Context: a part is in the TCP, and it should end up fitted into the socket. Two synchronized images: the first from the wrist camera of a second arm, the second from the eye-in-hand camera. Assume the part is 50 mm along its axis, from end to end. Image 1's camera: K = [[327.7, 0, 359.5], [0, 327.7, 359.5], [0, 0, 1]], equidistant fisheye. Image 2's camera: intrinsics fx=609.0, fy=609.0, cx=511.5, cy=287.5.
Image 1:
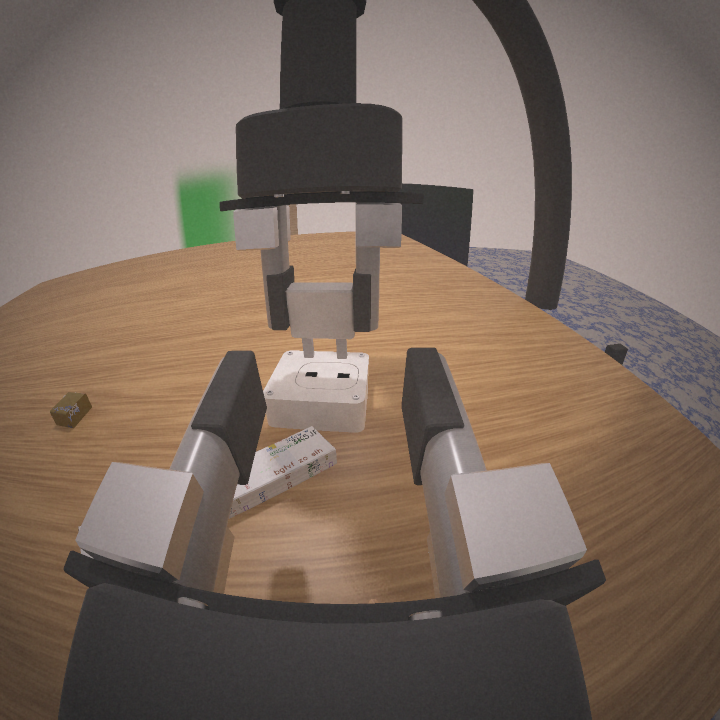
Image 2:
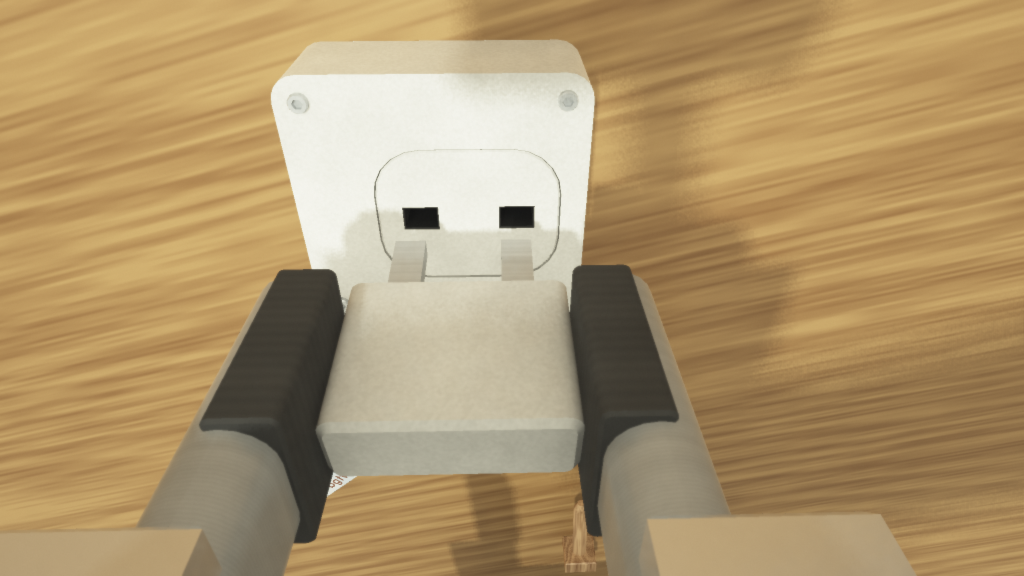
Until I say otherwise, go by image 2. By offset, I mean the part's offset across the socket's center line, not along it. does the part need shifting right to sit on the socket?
yes
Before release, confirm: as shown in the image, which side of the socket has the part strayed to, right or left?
Left
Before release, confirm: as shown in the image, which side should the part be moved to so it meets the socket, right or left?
Right
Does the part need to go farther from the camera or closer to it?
Farther from the camera, by 0.9 mm.
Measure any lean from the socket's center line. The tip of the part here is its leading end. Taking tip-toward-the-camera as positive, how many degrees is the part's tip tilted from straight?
5 degrees
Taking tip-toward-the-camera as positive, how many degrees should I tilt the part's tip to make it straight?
-5 degrees
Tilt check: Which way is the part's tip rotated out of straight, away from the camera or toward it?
The tip is rotated 5° toward the camera.
